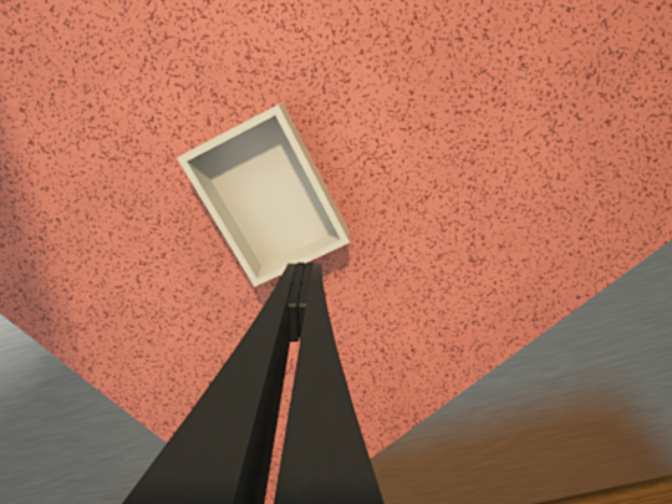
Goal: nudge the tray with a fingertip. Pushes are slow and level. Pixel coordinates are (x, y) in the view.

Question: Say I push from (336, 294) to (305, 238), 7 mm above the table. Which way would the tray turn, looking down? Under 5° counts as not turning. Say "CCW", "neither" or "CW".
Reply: neither
